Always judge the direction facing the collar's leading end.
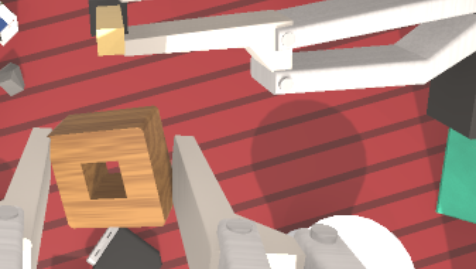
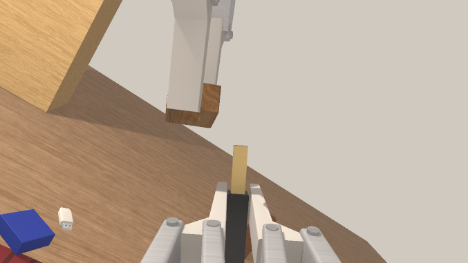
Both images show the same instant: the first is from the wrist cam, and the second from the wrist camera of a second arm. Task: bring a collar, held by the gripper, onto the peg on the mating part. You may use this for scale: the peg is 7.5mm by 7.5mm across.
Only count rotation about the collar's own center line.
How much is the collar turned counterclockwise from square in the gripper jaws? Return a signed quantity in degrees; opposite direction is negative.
-17.9
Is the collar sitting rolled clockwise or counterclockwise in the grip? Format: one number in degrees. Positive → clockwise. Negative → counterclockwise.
17.9
